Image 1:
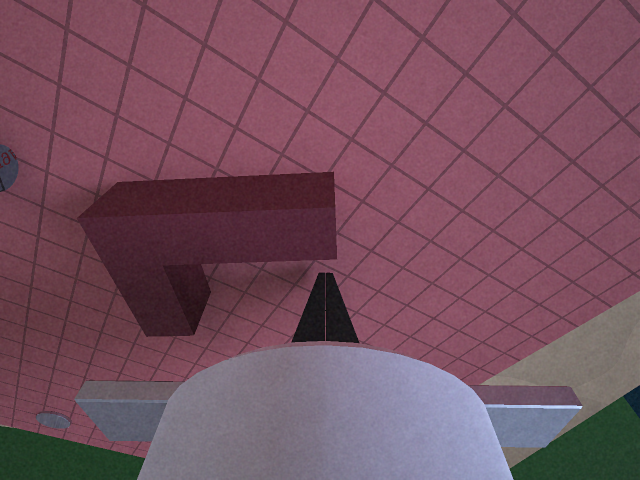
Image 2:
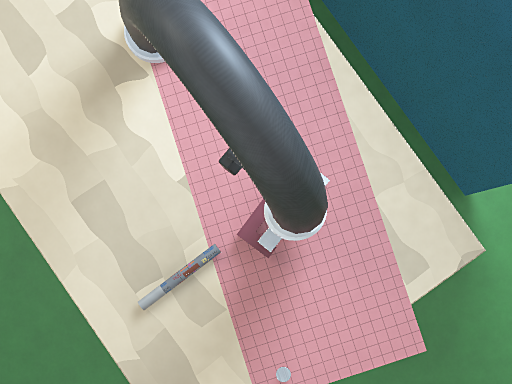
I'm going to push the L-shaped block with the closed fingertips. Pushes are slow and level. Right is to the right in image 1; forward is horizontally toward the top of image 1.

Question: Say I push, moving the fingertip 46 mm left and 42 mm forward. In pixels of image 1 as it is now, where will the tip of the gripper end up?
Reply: (193, 190)

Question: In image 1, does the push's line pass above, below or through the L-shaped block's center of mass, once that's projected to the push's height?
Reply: Above it

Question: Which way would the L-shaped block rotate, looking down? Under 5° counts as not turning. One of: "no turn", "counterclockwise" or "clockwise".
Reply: counterclockwise

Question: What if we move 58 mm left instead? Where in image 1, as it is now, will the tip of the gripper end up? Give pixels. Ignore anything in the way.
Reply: (188, 279)

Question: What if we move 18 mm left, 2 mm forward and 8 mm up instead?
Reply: (279, 289)
